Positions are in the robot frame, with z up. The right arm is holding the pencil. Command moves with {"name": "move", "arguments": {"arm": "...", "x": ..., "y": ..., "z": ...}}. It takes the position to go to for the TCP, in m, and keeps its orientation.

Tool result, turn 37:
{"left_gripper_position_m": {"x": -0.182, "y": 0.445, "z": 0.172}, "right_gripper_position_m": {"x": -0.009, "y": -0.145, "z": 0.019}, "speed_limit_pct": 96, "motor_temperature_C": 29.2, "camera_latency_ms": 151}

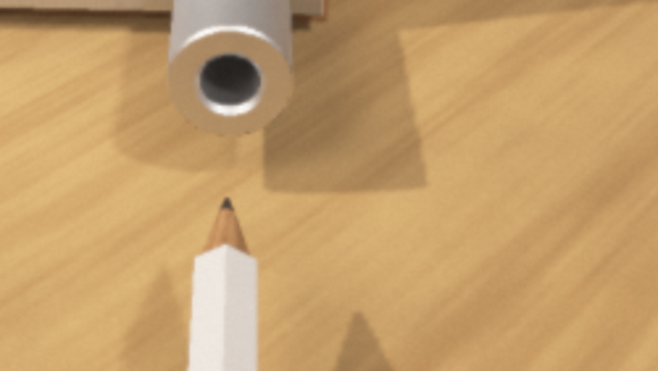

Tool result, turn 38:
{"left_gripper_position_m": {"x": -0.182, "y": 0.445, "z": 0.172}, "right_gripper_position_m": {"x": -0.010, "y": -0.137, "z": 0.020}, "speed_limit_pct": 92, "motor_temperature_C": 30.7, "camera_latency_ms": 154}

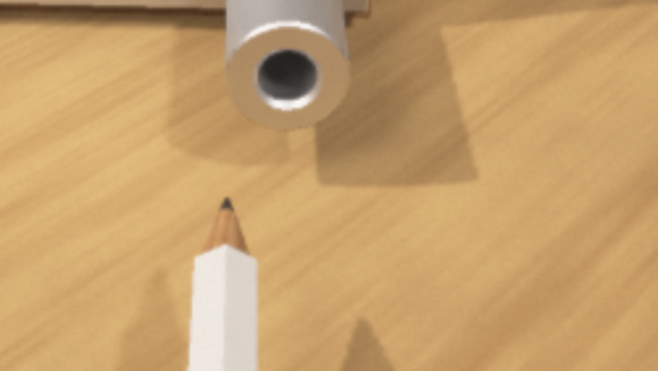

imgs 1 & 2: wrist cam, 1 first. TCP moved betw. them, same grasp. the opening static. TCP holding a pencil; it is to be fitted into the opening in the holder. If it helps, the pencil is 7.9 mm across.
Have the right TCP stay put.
{"name": "move", "arguments": {"arm": "right", "x": -0.010, "y": -0.137, "z": 0.020}}
